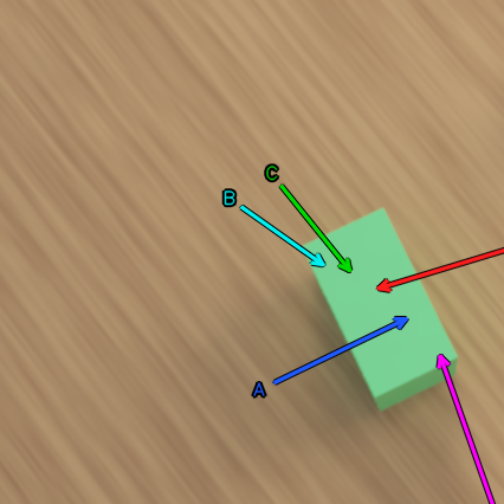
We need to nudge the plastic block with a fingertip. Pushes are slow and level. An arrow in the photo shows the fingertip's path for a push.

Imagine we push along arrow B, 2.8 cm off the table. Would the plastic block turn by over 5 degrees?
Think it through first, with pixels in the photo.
The push goes from (242, 207) to (322, 264).
In the photo, it goes mostly right.
The center of mass is at (381, 313). Projected to the push's height, it's at (380, 308).
The push's line passes through the center of mass.
Pushing right, through the center of mass, slides it with almost no turn.
Answer: No.
